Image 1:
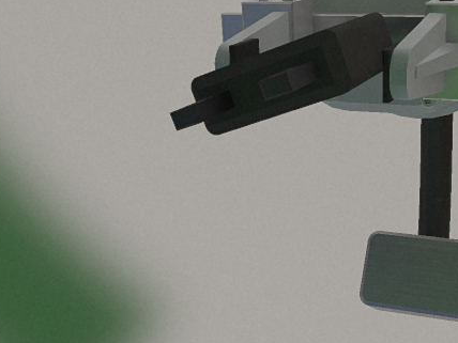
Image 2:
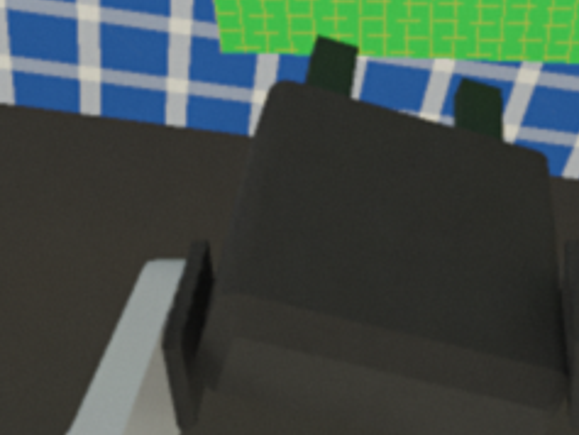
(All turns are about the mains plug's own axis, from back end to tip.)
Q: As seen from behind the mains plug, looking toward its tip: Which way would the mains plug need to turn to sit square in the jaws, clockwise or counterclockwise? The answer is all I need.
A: Counterclockwise
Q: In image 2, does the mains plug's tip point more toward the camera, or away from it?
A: Away
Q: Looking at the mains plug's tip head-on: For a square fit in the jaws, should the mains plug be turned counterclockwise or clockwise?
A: Clockwise
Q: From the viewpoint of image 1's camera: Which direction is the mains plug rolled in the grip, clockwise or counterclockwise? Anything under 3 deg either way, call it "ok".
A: Counterclockwise
